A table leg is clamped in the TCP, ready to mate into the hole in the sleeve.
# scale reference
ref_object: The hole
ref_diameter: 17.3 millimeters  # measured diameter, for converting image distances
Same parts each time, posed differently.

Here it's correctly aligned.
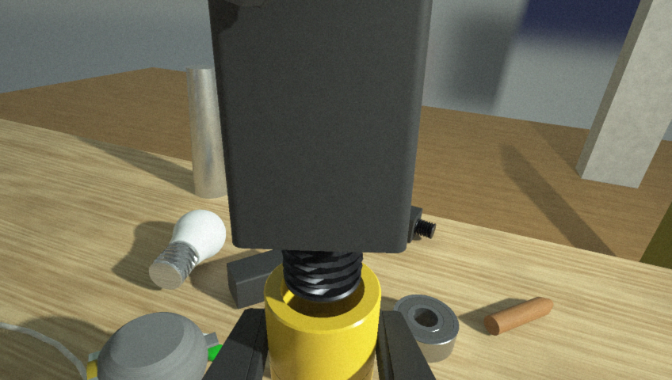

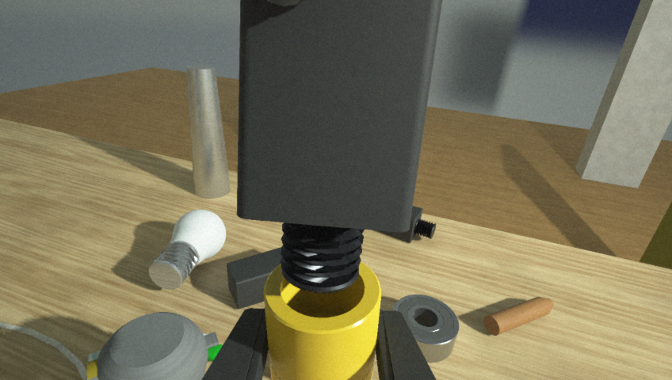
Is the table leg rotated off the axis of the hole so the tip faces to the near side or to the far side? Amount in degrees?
Near side, 7 degrees
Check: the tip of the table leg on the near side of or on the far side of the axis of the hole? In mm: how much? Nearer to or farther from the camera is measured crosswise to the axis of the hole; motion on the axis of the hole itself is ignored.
0 mm
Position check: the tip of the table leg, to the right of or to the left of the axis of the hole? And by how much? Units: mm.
Left, 1 mm
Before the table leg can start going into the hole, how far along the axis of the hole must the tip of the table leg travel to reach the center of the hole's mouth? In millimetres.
4 mm

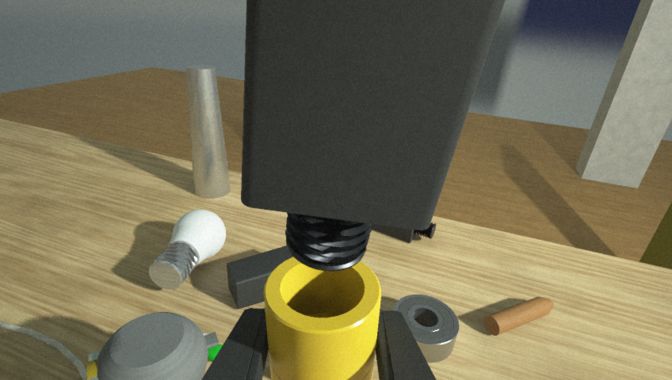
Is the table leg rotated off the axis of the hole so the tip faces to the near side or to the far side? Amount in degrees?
Far side, 7 degrees
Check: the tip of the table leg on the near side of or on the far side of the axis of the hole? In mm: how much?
0 mm
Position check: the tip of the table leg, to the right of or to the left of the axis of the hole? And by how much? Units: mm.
Right, 1 mm
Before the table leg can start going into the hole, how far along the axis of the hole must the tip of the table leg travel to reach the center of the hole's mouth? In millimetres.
11 mm
